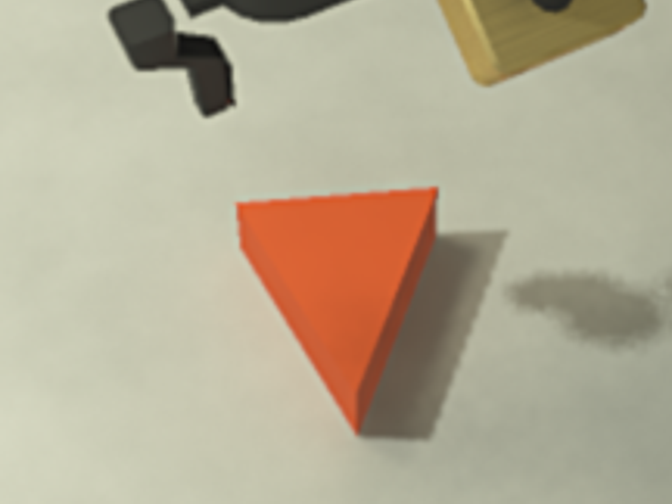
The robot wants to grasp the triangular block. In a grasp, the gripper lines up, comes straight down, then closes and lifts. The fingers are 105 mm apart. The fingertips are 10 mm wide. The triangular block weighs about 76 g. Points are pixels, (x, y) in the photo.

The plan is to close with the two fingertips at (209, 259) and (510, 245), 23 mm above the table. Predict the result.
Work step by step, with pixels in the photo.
Way in: clear.
The fingers overlap it by 7 mm from their tips.
Width at the pads: 57 mm
Once gripped, the pads press on it about 25° from head-on.
Weight: about 76 g
Center of mass: (343, 281), 7 mm horizontally from the middle of where it's gripped
The pads can hold that.
Answer: It's held firmly, and lifts cleanly.
